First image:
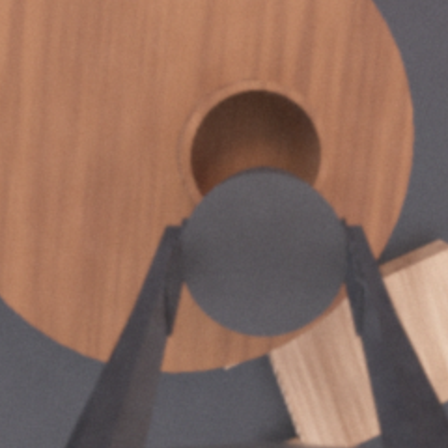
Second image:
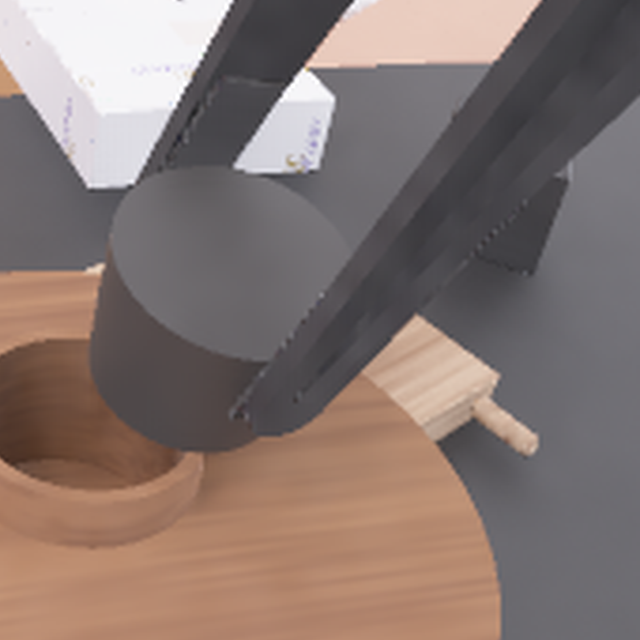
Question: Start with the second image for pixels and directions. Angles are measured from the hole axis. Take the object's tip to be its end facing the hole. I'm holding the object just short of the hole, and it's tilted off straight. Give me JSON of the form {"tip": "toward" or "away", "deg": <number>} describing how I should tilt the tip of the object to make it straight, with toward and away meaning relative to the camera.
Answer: {"tip": "toward", "deg": 12}

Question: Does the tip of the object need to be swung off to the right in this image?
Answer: Yes.

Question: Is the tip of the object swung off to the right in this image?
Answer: No.

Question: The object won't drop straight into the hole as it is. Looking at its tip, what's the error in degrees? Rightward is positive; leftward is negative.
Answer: -7°

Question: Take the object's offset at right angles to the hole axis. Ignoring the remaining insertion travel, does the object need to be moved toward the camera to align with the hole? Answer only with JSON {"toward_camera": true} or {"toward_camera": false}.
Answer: {"toward_camera": true}

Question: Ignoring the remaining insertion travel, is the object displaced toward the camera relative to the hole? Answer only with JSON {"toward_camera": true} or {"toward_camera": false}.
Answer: {"toward_camera": false}

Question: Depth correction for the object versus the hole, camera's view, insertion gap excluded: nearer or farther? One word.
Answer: nearer

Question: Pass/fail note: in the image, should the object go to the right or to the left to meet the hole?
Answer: To the left

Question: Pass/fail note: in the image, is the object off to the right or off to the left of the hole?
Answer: Off to the right

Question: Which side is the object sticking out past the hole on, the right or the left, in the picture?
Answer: right
